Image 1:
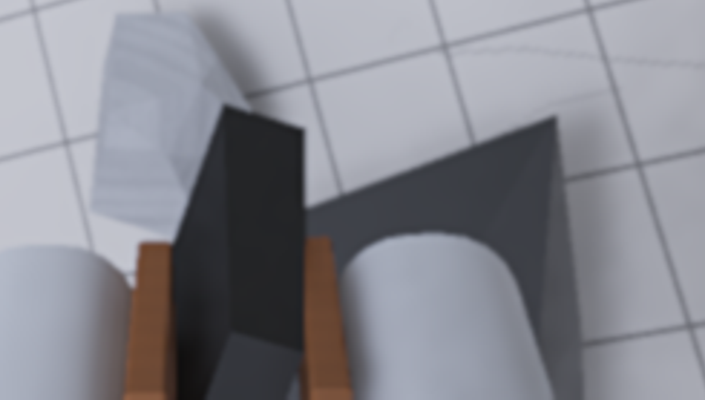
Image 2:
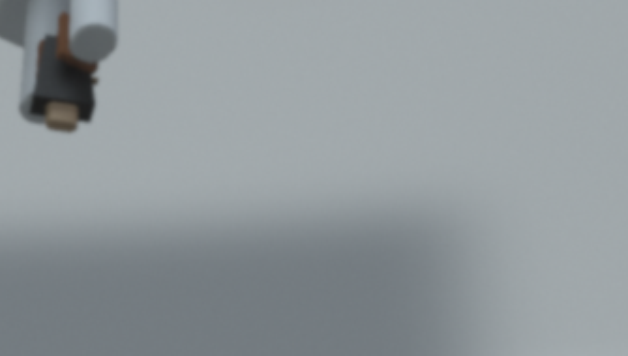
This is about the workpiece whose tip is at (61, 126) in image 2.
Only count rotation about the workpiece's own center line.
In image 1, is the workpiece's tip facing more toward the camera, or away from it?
away
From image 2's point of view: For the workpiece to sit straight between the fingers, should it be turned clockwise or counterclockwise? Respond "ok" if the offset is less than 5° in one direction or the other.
clockwise
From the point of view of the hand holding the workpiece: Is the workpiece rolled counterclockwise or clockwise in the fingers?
clockwise
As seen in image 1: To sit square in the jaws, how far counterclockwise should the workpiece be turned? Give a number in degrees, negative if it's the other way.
20
